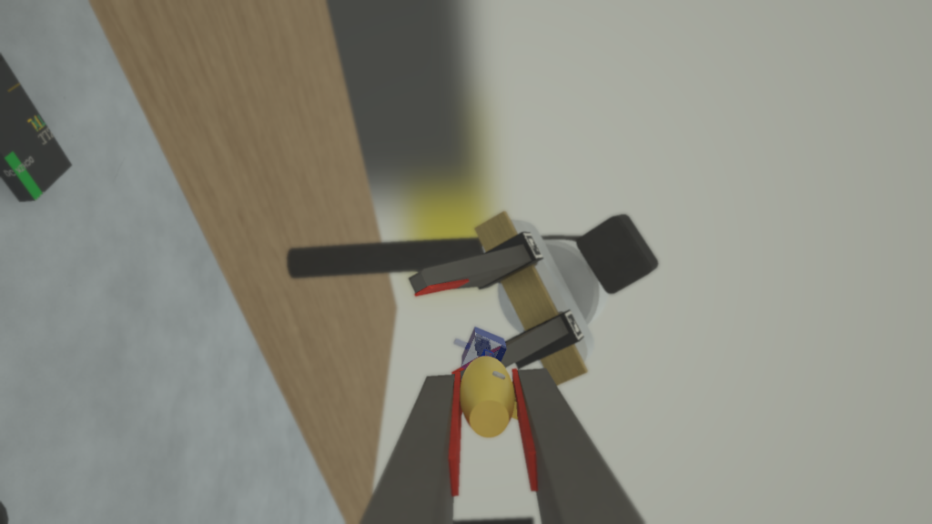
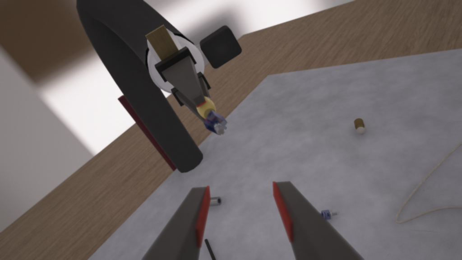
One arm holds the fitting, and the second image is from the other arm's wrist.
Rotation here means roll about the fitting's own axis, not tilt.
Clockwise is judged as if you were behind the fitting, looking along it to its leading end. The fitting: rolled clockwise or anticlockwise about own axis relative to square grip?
clockwise
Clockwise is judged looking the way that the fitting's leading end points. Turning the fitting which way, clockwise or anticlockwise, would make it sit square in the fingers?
anticlockwise
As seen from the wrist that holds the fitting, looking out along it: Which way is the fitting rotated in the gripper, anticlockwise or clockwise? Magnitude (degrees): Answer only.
clockwise, 27°
